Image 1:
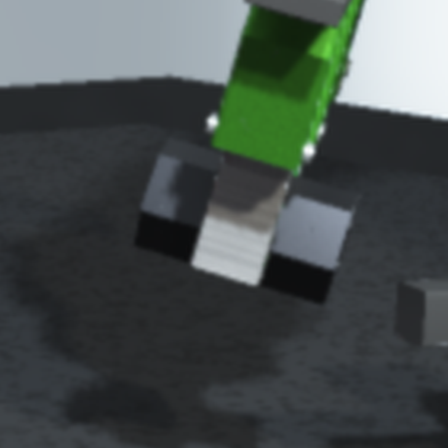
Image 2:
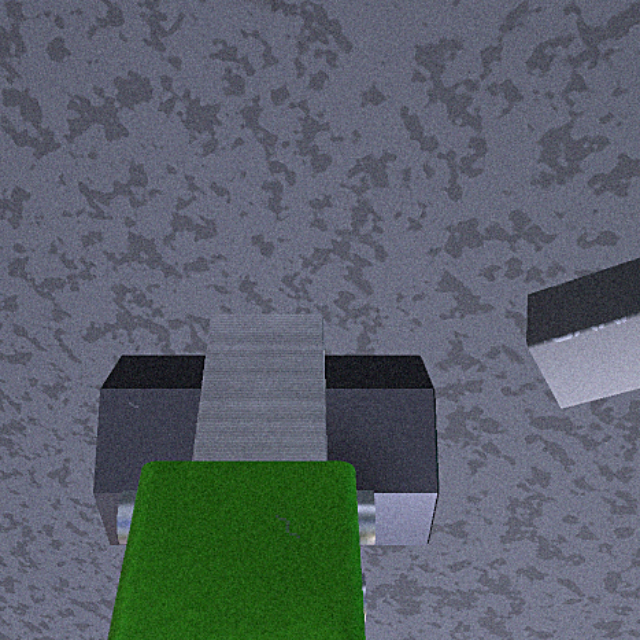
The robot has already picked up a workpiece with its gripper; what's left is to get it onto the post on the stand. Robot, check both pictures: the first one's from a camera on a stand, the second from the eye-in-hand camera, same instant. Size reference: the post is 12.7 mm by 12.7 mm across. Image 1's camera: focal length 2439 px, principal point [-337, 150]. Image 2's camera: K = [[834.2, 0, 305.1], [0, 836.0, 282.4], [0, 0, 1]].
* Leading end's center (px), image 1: [342, 250]
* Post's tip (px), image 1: [409, 314]
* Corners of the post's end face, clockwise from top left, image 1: [397, 280], [426, 292], [422, 348], [393, 335]
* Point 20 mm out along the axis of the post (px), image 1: [327, 316]
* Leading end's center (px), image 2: [425, 447]
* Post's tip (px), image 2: [544, 350]
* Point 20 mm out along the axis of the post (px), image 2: [421, 386]
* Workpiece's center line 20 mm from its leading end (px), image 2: [282, 447]
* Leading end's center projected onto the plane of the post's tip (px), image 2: [543, 417]
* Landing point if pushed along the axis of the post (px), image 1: [413, 249]

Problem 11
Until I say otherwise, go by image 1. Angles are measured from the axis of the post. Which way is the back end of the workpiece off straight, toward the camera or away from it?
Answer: Away from the camera, by 28°.

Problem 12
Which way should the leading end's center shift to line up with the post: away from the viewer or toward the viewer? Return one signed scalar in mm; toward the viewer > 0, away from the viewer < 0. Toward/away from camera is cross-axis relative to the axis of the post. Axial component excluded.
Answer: -2.7

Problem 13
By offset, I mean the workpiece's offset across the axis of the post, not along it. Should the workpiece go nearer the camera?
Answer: No

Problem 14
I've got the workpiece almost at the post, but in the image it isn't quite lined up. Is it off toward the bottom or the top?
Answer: top

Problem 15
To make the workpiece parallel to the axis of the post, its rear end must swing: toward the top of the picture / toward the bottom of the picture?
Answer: Down

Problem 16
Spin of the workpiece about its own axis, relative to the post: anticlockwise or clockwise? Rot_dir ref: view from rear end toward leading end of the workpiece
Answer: Clockwise

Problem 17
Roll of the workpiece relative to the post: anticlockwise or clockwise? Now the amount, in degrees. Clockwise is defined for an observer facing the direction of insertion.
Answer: 13° clockwise

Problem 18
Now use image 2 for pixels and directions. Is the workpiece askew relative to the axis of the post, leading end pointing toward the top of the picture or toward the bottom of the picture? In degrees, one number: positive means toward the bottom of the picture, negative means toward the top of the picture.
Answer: +15

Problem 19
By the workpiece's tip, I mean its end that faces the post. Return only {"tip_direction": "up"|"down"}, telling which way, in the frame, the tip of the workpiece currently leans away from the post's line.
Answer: {"tip_direction": "down"}
